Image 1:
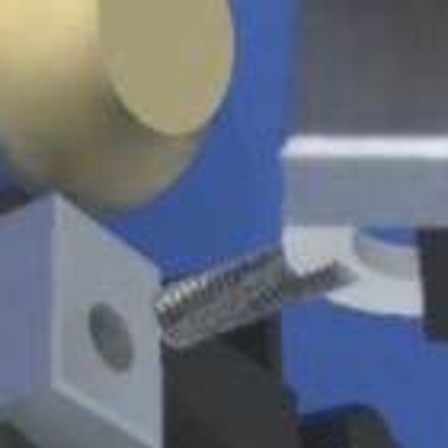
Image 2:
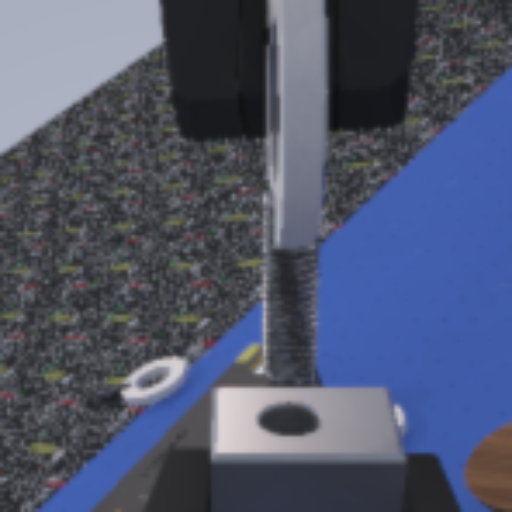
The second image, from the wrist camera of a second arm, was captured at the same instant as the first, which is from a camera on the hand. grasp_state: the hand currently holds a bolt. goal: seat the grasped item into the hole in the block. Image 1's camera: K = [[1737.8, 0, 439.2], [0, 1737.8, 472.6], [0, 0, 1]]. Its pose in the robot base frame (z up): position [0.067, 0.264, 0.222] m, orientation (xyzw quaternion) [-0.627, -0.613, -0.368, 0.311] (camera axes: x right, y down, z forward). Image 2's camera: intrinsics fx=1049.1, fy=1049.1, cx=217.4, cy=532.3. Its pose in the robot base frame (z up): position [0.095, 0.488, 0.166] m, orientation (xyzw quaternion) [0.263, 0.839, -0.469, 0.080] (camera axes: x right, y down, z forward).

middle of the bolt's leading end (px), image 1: (168, 319)
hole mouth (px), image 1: (114, 336)
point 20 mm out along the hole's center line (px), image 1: (290, 266)
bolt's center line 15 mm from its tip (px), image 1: (303, 268)
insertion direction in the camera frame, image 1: [-0.87, 0.29, 0.40]
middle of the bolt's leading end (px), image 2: (289, 370)
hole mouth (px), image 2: (290, 418)
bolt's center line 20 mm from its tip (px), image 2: (292, 190)
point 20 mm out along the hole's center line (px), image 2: (295, 248)
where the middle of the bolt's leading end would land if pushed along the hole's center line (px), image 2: (287, 419)
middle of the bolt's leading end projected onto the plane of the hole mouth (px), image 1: (115, 340)
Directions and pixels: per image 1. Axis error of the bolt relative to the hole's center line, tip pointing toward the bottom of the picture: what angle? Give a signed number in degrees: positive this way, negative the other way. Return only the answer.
-1
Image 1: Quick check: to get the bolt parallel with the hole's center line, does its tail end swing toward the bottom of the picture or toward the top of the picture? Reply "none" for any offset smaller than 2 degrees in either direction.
none
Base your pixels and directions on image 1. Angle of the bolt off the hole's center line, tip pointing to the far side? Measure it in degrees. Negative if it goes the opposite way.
0
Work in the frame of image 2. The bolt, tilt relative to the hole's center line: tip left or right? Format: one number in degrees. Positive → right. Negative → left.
1
